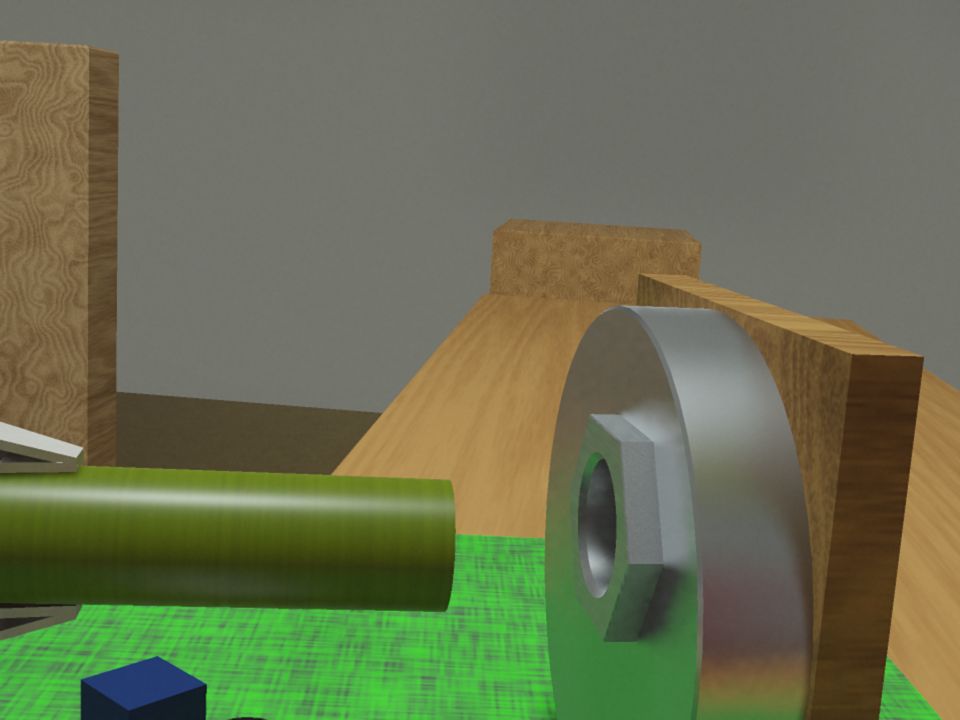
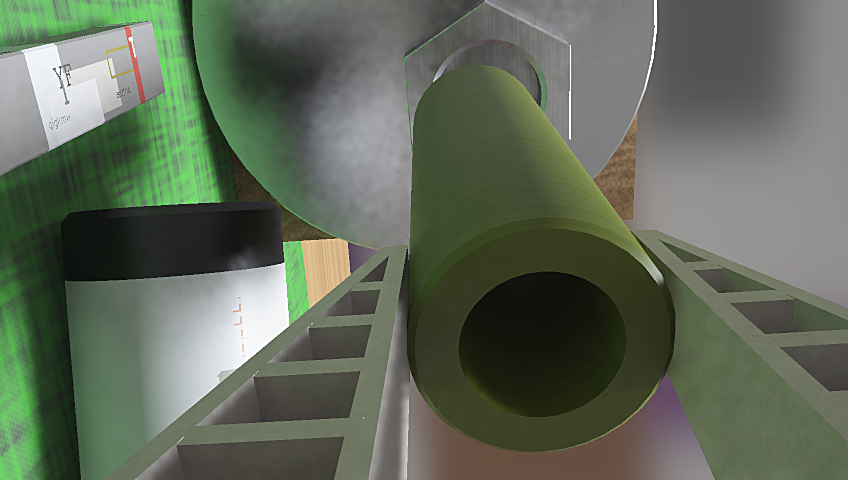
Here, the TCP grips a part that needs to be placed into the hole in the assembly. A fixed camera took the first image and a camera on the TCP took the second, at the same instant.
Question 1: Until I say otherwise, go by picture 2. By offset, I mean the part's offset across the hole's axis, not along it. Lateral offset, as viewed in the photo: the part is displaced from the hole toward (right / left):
Left

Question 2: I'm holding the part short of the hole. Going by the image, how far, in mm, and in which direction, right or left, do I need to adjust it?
7.1 mm, right

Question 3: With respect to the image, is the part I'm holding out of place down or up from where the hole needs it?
up
